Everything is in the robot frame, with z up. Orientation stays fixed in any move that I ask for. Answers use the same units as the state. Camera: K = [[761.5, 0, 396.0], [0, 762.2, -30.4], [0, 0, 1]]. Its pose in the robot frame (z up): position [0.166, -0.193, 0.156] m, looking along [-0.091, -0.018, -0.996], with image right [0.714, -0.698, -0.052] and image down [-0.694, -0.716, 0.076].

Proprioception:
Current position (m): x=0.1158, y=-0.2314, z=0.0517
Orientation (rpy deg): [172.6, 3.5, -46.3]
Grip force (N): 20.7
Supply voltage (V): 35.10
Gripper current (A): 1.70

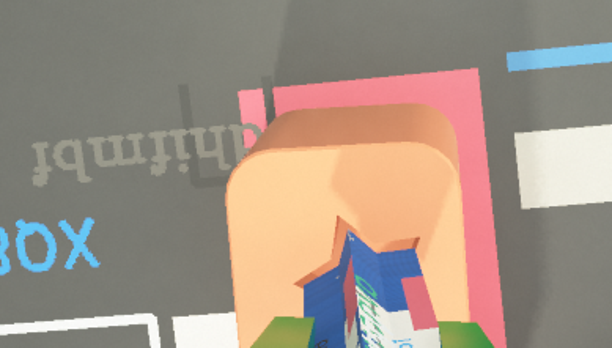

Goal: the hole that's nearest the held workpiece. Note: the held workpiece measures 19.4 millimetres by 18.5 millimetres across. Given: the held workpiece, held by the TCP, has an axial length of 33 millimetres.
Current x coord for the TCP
0.1158 m

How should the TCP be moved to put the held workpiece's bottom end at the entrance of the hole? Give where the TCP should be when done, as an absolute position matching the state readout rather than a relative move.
x=0.1137, y=-0.2327, z=0.0461
